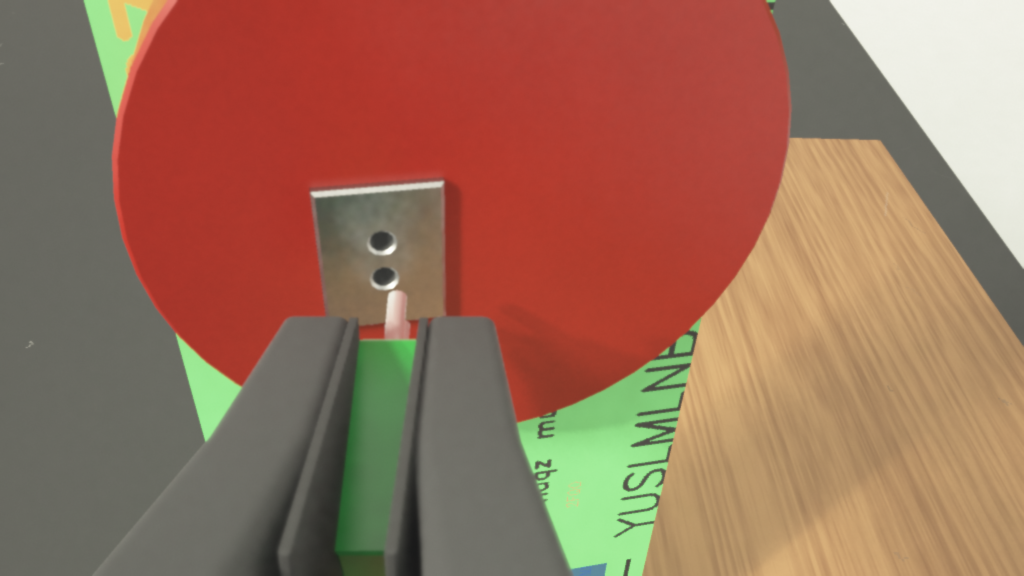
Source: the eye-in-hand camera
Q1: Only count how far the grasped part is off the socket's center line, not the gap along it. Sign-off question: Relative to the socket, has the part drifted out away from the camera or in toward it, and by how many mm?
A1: Out away from the camera, 3.1 mm
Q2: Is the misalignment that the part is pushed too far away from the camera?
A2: Yes
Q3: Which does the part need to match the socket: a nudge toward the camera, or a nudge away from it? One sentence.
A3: It needs a nudge toward the camera.
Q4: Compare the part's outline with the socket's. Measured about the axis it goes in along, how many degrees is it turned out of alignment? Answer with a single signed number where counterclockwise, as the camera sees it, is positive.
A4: +2 degrees
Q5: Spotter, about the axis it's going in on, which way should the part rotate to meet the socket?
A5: Clockwise
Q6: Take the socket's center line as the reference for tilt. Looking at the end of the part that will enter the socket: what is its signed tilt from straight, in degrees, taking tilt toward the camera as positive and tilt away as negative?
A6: 11°
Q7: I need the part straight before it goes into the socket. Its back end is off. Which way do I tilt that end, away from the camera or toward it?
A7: Toward the camera.
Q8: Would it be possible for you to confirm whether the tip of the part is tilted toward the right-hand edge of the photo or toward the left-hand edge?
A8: It is tilted toward the right-hand edge.
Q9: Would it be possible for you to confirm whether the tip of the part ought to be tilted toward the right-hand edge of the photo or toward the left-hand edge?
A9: It ought to be tilted toward the left-hand edge.
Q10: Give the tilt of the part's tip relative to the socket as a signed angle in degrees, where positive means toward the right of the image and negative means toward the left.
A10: +12°
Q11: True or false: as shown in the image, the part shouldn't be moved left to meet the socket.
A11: False
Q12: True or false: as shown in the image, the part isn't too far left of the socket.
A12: True
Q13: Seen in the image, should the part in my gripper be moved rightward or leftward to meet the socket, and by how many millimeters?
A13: Leftward, 0.8 mm
